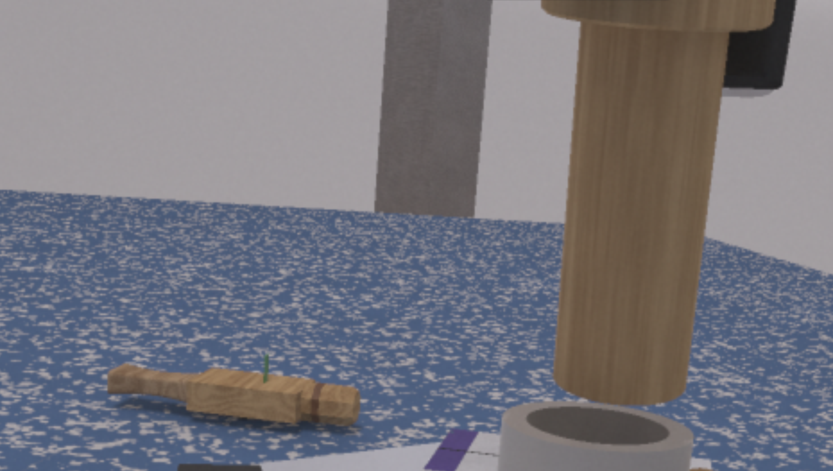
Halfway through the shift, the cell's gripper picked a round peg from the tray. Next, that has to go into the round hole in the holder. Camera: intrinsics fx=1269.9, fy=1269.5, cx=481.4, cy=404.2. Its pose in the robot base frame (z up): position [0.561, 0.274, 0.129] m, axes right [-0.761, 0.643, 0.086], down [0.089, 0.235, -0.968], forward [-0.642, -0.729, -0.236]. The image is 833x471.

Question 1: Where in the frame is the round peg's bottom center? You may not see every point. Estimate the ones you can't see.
(619, 379)
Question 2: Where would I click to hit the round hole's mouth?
(597, 424)
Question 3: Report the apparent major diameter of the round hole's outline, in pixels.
144
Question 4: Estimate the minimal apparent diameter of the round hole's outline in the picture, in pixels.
35
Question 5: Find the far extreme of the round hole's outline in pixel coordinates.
(599, 408)
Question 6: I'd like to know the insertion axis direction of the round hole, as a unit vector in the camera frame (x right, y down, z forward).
[-0.09, 0.97, 0.24]
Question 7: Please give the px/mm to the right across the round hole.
7.1
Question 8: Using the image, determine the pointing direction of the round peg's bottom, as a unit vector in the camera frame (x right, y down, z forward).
[-0.05, 0.92, 0.39]
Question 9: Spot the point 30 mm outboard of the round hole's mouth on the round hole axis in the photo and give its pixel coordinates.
(621, 212)
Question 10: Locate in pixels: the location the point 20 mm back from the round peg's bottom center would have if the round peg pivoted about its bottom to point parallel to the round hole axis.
(635, 240)
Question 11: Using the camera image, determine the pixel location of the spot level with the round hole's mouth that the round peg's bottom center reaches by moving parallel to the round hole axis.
(614, 421)
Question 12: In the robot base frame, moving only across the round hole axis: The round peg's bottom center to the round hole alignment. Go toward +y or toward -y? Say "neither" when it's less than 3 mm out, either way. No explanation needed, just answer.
neither
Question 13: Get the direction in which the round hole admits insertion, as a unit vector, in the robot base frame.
[0.00, 0.00, -1.00]
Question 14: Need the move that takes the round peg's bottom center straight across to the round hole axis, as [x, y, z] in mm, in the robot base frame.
[4.0, 0.6, 0.0]
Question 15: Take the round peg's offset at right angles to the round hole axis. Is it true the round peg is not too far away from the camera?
No
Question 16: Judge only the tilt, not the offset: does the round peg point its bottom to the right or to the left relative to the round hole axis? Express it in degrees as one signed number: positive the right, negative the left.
1
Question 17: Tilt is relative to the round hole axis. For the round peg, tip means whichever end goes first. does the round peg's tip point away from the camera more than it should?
yes
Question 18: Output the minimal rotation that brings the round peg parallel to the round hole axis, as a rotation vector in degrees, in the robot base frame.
[6, -7, 0]
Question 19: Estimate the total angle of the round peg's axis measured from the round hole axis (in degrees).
9
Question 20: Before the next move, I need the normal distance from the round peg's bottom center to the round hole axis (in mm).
4.1
